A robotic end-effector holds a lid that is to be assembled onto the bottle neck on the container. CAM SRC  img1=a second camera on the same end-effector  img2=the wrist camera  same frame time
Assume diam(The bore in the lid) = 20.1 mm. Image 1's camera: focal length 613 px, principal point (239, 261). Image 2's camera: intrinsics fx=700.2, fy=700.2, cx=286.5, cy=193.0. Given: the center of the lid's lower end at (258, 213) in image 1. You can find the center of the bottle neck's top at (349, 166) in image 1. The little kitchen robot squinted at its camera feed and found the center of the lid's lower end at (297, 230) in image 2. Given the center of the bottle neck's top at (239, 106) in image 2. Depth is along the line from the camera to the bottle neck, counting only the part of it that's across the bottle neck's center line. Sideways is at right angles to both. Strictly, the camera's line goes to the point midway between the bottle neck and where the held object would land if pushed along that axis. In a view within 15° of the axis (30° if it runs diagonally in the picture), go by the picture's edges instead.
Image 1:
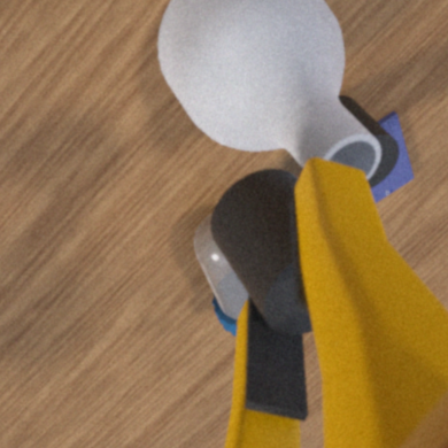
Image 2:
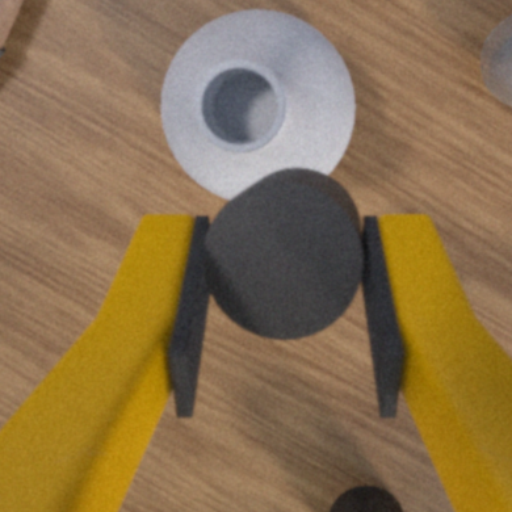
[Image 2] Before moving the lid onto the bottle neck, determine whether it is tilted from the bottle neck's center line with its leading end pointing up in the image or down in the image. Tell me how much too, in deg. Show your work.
Leading end at (297, 230)
20 mm back along its center line: (287, 250)
If it were straight, that would be at (296, 250)
The difference has a component of 0.0 px down in the image
At about 5.92 px/mm, that's 0.0 / 5.92 = 0.0 mm
Its rear end leans asin(0.0 / 20) = 0° that way
Answer: 0°

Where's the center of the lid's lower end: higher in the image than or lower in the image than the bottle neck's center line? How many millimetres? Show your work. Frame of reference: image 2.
Leading end at (297, 230), bottle neck at (239, 106)
Gap along the axis ≈ 3.5 mm
Pushed straight on, it lands at (297, 228)
Its miss has a component of 121.5 px down in the image
Scale that way ≈ 5.04 px/mm
Offset = 121.5 / 5.04 = 24.1 mm
Answer: Lower, 24.1 mm

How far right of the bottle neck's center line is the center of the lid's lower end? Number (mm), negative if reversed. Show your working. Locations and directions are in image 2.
Leading end at (297, 230), bottle neck at (239, 106)
Gap along the axis ≈ 3.5 mm
Pushed straight on, it lands at (297, 228)
Its miss has a component of 58.1 px right
Scale that way ≈ 5.05 px/mm
Offset = 58.1 / 5.05 = 11.5 mm
Answer: 11.5

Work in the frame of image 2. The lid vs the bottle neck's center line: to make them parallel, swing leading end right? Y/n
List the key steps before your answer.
Leading end at (297, 230)
20 mm back along its center line: (287, 250)
If it were straight, that would be at (296, 250)
The difference has a component of 8.7 px left
At about 6.01 px/mm, that's 8.7 / 6.01 = 1.4 mm
Its rear end leans asin(1.4 / 20) = 4° that way, so its leading end points right
Answer: No

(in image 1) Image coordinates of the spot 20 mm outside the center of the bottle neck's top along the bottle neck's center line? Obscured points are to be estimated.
(393, 216)

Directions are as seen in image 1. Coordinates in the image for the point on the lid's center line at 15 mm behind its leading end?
(287, 250)

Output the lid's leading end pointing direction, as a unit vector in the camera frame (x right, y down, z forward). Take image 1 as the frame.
[-0.41, -0.61, 0.68]

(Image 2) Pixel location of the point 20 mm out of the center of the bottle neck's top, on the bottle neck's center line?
(228, 105)

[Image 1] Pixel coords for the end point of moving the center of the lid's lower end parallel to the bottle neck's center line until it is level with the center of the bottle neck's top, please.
(252, 204)

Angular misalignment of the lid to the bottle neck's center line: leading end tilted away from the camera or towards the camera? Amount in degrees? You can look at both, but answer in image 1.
Away, 3°

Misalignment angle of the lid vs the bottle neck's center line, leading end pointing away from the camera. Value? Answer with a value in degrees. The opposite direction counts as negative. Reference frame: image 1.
3

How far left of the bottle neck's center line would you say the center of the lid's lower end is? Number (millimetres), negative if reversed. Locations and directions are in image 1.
24.2
